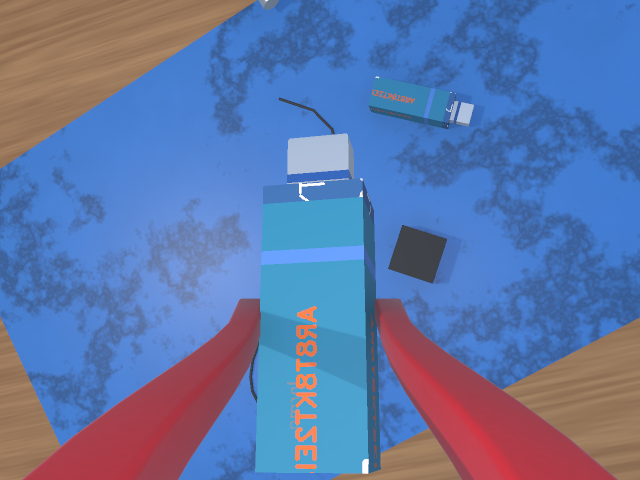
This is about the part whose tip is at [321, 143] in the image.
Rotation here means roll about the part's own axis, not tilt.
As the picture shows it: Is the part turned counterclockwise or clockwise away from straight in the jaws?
counterclockwise
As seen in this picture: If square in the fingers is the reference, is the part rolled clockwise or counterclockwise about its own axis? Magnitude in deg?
counterclockwise, 11°
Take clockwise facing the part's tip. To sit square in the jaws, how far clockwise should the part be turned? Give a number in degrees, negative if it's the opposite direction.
-11
